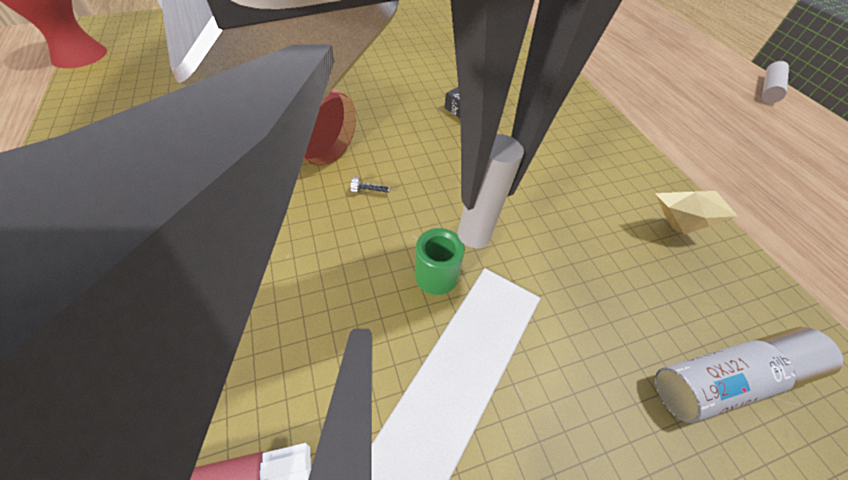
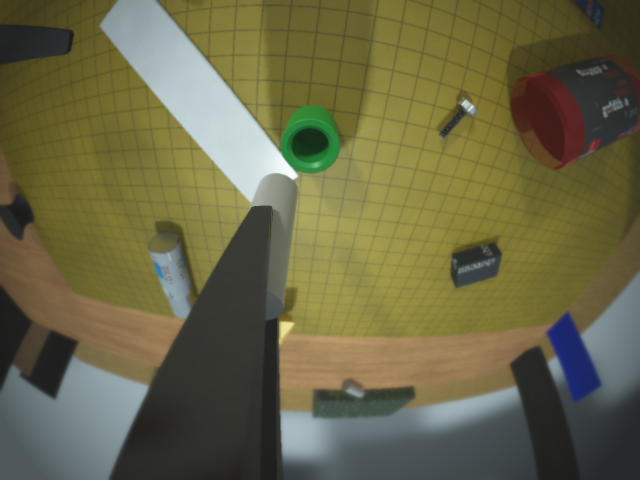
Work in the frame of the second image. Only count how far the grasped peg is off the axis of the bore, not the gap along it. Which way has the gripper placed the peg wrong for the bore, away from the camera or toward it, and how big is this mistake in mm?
Away from the camera, 11 mm.
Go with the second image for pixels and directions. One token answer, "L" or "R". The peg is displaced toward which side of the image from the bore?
L
